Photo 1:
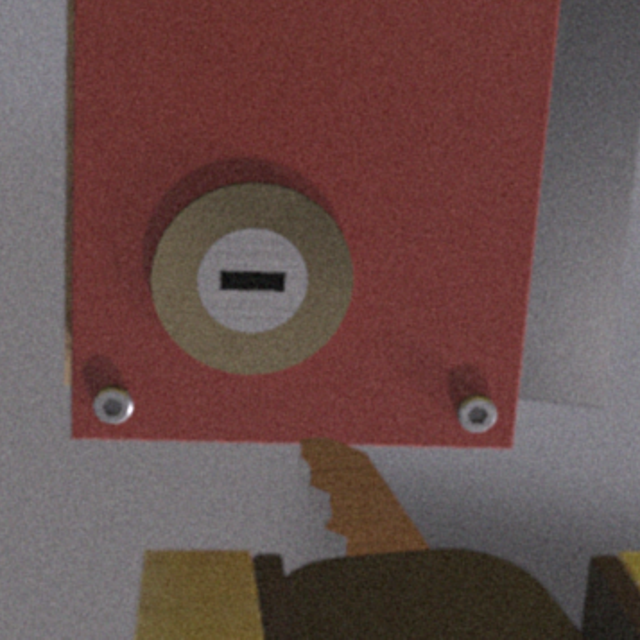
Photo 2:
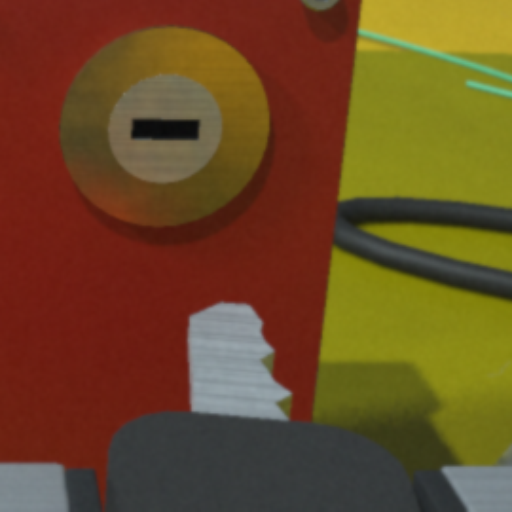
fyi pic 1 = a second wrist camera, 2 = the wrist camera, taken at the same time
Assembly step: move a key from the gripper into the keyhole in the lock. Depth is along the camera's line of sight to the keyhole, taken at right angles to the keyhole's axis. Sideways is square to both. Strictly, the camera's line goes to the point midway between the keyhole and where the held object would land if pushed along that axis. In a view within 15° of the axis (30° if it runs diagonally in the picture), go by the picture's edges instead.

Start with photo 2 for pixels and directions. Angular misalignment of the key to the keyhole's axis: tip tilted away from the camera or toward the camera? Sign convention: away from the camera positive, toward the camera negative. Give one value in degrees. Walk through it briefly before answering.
If it were straight, the key would be seen about 32° from end-on
It's seen about 27° from end-on
Its rear end leans 32 - 27 = 5° toward the camera, so its tip points away from the camera
=> 5
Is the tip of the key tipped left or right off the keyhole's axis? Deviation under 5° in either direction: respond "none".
right
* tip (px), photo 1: [311, 449]
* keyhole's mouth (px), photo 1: [252, 280]
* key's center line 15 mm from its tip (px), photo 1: [368, 545]
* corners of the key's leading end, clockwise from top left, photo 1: [300, 438], [325, 437], [323, 459], [298, 460]
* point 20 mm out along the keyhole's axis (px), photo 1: [263, 344]
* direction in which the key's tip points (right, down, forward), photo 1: [-0.20, -0.26, 0.95]
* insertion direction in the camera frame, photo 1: [-0.01, -0.24, 0.97]
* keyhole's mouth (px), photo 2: [165, 129]
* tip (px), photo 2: [234, 315]
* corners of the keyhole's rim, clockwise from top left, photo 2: [131, 118], [200, 119], [198, 140], [130, 139]
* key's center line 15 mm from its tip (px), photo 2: [245, 410]
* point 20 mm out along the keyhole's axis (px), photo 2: [201, 195]
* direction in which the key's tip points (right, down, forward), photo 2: [0.12, -0.26, 0.96]
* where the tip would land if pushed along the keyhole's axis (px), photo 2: [143, 133]
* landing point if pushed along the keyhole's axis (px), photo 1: [273, 276]
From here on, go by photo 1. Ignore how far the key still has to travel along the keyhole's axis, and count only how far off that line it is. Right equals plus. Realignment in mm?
-2.7 mm
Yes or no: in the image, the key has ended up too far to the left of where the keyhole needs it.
No
